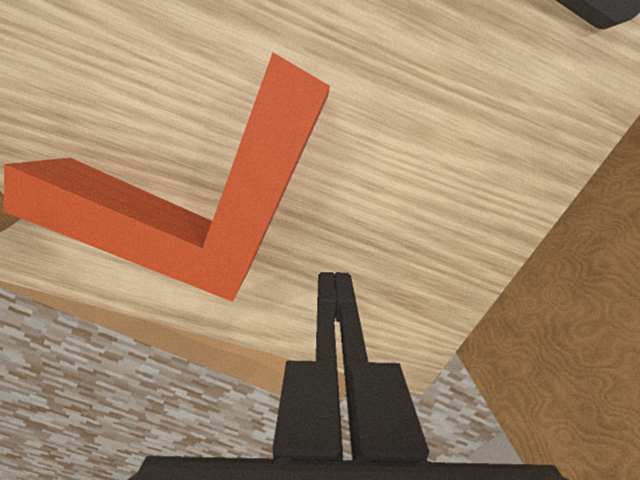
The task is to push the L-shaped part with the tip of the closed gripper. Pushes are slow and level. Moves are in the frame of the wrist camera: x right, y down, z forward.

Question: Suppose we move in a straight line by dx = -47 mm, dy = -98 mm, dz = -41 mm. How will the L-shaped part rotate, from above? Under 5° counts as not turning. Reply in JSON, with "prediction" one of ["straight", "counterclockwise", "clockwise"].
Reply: {"prediction": "counterclockwise"}

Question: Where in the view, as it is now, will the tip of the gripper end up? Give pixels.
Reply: (239, 91)

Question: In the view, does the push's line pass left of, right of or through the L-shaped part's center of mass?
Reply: Right of it
